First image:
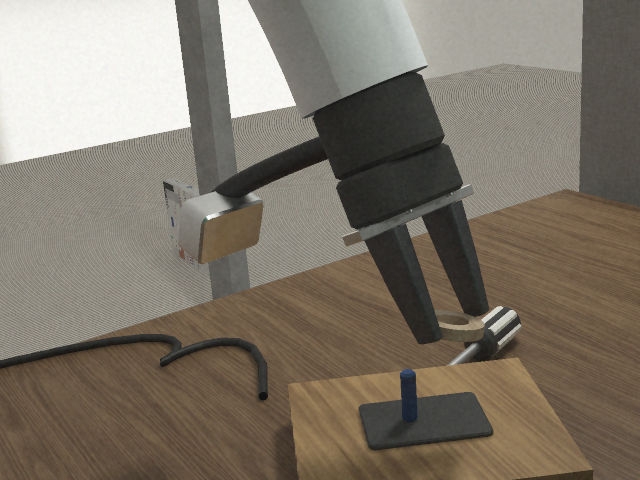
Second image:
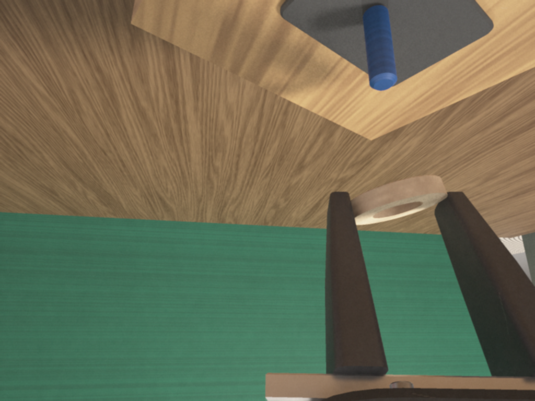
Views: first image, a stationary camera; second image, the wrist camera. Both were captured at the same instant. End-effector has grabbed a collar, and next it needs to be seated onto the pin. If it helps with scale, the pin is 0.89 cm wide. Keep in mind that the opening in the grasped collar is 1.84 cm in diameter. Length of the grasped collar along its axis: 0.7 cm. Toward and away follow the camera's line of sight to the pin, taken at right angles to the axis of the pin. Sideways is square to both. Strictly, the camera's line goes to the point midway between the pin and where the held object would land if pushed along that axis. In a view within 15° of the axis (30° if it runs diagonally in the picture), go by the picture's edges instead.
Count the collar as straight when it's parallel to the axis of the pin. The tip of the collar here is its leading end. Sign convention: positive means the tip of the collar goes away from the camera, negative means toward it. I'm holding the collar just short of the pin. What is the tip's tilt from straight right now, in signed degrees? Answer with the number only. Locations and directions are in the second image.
-6

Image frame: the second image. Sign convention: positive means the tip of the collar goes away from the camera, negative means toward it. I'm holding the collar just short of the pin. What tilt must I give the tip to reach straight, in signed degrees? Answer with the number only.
6

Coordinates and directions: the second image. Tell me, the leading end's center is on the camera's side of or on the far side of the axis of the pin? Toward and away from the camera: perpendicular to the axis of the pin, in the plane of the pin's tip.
far side

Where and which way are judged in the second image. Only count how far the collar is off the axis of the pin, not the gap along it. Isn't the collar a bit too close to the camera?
No

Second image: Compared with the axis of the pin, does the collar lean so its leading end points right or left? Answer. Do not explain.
left

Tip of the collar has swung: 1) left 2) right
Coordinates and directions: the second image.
1
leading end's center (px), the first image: (450, 331)
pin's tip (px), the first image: (407, 371)
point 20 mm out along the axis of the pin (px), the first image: (406, 339)
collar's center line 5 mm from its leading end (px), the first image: (451, 322)
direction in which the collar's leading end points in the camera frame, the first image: [-0.10, 0.98, 0.20]
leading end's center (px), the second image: (391, 193)
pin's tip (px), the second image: (383, 85)
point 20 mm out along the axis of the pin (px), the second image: (389, 138)
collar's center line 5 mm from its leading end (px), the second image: (396, 206)
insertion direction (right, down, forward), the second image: [0.01, -0.95, 0.32]
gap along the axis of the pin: 29.6 mm
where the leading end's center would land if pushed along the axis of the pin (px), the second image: (384, 124)
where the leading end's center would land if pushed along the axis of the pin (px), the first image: (452, 379)

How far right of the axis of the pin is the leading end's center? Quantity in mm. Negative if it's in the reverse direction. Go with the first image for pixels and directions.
24.6

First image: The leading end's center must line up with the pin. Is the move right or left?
left
